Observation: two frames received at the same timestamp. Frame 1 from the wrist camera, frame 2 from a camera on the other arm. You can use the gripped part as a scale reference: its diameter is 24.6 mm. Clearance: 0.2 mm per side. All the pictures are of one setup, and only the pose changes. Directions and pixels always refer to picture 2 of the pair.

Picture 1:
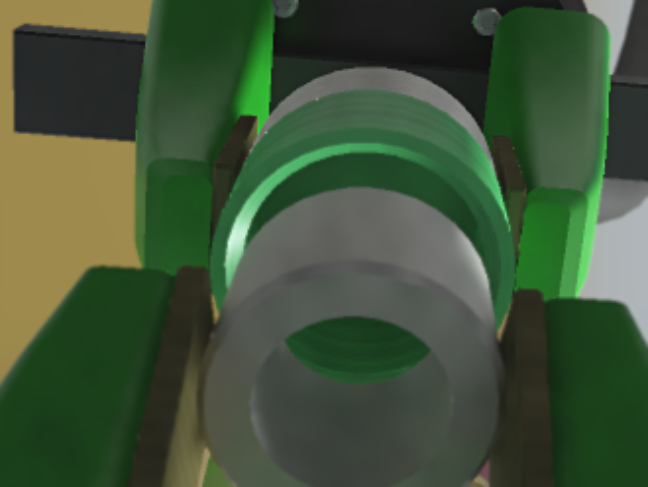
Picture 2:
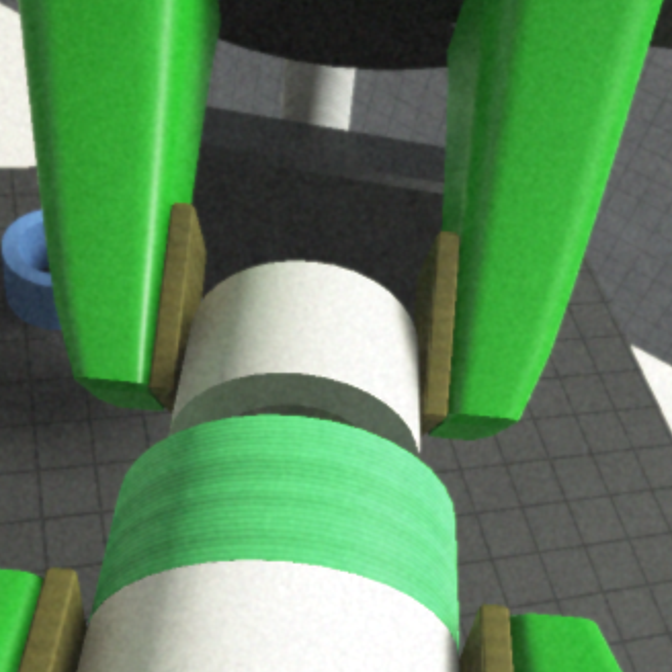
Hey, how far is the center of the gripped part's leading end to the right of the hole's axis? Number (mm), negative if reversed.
0.0
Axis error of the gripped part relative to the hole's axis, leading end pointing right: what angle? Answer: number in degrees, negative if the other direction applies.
0
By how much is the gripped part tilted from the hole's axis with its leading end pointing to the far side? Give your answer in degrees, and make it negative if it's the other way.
0
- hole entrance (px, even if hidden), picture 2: [287, 523]
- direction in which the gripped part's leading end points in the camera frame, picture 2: [-0.03, 0.74, -0.67]

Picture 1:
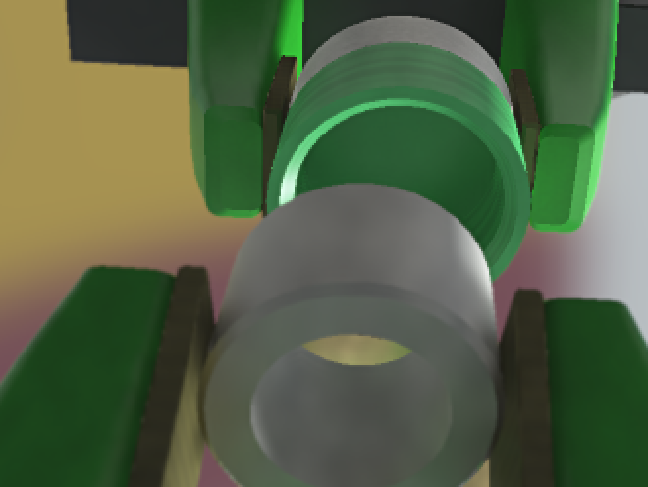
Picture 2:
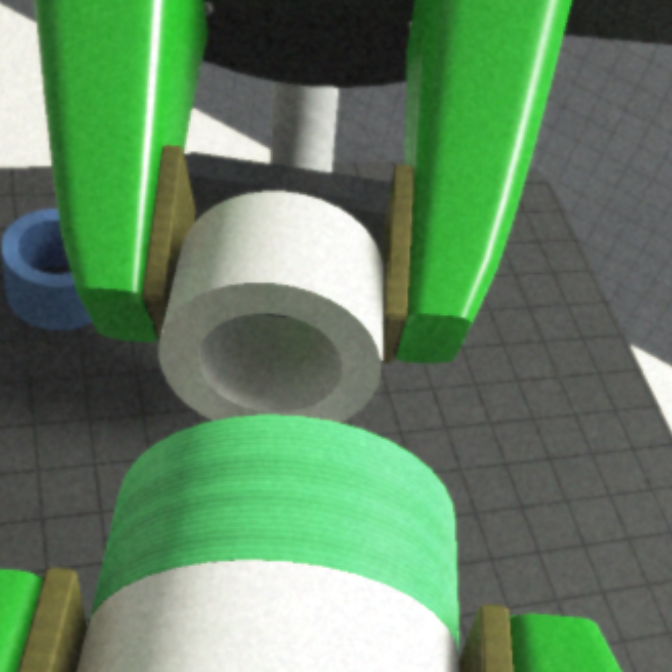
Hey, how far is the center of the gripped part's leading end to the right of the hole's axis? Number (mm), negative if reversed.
-3.5
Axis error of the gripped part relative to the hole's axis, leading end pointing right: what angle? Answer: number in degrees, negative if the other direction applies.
0
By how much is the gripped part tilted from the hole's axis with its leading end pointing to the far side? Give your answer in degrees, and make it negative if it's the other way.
0
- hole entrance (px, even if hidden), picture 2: [287, 523]
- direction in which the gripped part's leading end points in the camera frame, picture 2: [-0.03, 0.74, -0.67]

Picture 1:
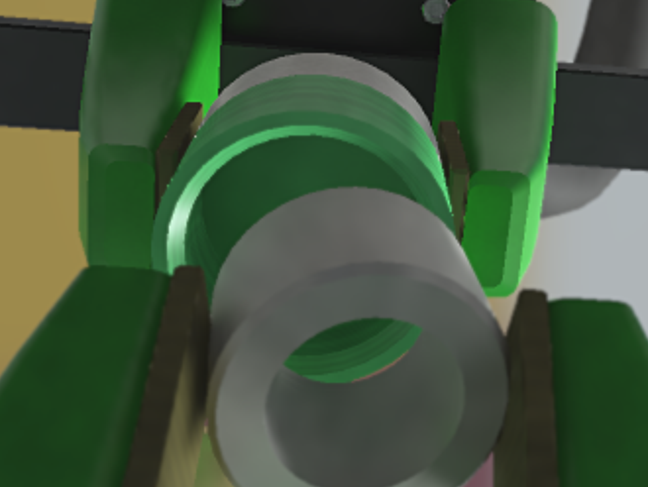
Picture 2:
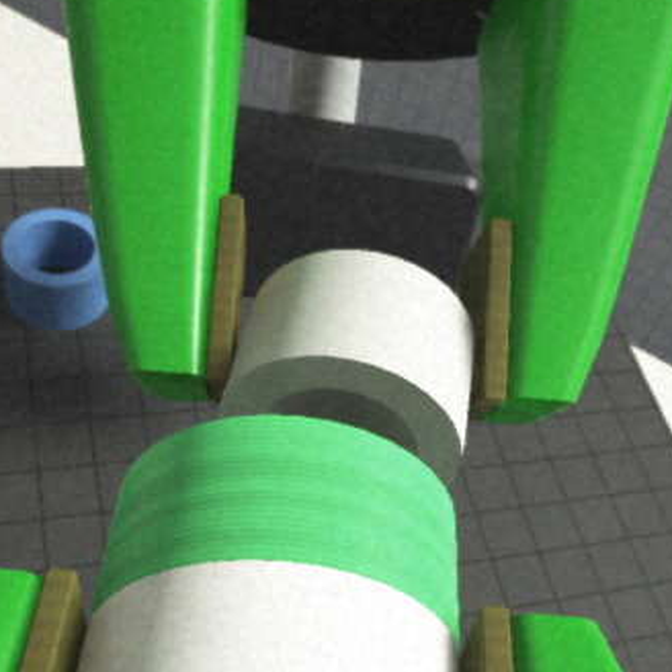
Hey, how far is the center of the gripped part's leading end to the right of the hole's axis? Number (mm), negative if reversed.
4.3
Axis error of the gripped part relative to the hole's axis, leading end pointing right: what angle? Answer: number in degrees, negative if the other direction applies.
-7
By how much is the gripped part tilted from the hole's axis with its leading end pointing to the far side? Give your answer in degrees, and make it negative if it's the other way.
0
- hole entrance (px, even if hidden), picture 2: [287, 523]
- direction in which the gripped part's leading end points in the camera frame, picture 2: [-0.15, 0.73, -0.67]

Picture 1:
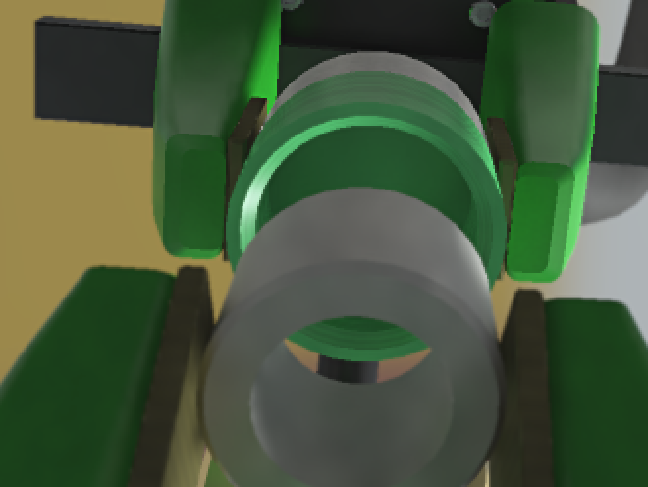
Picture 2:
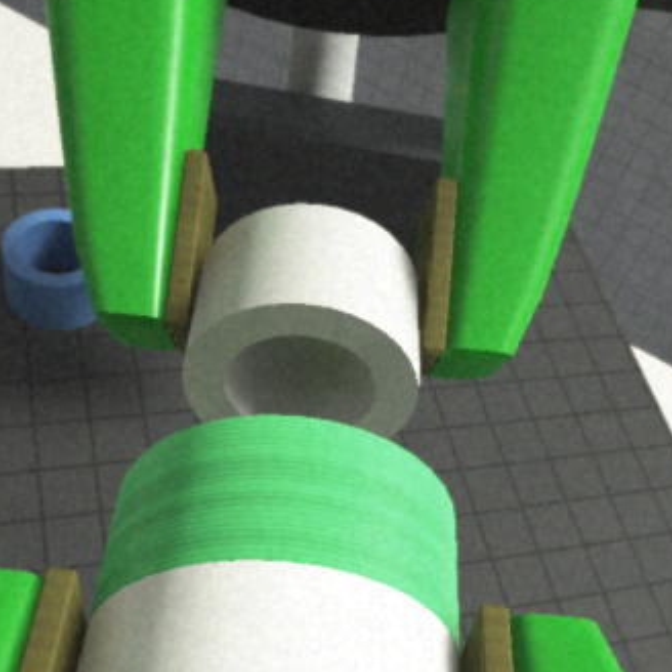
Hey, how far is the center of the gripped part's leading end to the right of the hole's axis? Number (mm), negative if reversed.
0.0
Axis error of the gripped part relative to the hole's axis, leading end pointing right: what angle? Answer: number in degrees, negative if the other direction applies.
0
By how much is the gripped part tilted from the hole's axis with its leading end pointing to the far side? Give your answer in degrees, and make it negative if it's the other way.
0
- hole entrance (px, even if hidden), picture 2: [287, 523]
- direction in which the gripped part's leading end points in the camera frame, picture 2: [-0.03, 0.74, -0.67]

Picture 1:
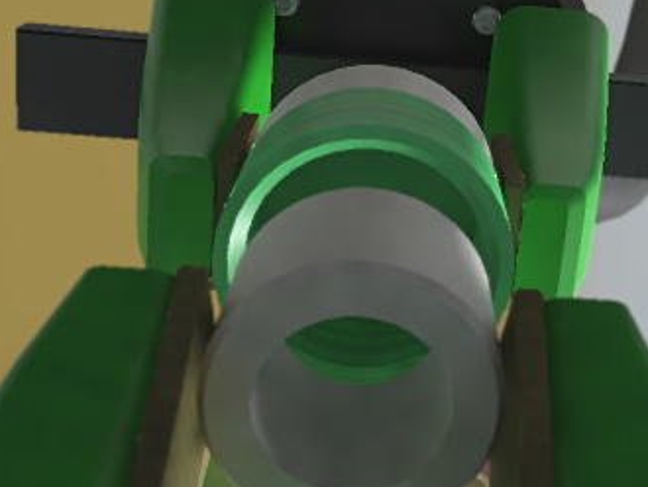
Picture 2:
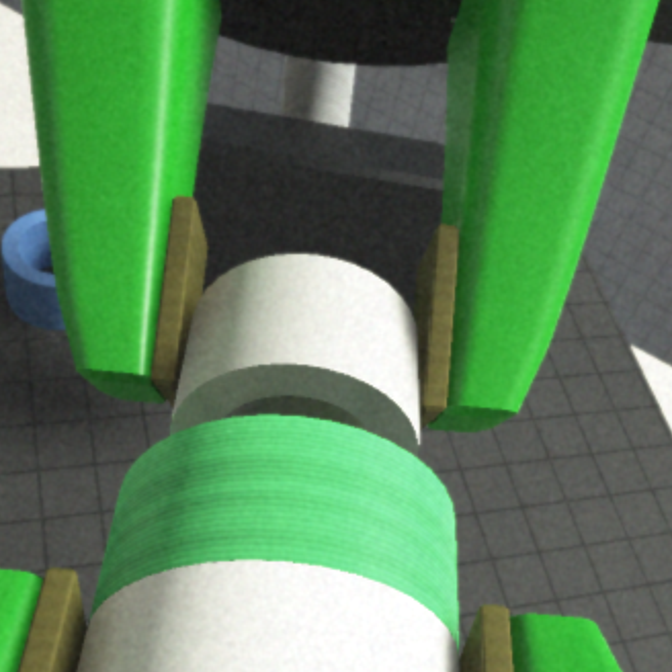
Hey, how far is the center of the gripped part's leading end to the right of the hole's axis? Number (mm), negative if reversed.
0.0
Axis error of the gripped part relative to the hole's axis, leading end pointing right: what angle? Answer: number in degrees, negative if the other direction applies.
0
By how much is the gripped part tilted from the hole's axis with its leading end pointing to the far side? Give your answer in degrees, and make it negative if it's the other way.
0
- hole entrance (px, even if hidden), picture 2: [287, 523]
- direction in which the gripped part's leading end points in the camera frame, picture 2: [-0.03, 0.74, -0.67]
